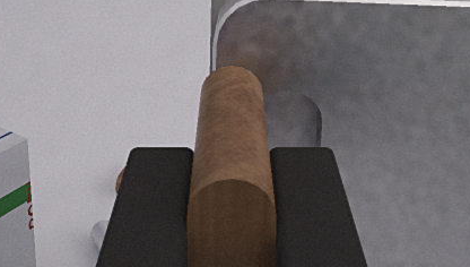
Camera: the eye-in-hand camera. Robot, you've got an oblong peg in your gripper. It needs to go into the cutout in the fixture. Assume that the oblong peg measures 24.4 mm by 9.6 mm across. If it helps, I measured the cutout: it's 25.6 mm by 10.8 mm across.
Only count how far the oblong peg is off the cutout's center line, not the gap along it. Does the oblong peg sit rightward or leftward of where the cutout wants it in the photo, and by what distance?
Leftward, 8 mm
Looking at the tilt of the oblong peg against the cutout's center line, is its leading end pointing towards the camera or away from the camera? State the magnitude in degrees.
Away, 1 degree
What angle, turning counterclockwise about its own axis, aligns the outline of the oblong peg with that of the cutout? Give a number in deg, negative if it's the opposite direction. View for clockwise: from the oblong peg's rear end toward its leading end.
-2
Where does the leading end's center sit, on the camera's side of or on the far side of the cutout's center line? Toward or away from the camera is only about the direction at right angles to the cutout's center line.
Camera's side
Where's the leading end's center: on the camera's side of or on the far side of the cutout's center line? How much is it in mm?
Camera's side, 5 mm
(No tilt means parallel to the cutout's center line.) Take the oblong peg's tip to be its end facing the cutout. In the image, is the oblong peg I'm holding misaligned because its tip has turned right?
No
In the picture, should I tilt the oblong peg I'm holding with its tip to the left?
No
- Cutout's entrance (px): x=285, y=164
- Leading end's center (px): x=231, y=138
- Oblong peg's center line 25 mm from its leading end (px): x=231, y=237
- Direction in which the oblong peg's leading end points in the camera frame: [0.00, -0.27, 0.96]
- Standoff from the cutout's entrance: 1 mm
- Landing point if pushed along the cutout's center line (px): x=231, y=136
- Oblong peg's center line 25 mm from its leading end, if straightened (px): x=222, y=241
